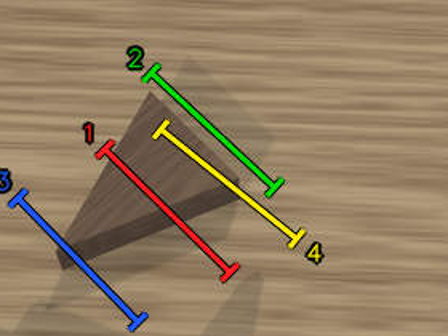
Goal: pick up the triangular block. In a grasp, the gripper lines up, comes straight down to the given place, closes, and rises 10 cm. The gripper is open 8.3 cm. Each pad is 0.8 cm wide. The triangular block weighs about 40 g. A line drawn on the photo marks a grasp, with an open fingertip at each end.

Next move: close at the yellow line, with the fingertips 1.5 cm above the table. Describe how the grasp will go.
A finger hits the triangular block on the way in.
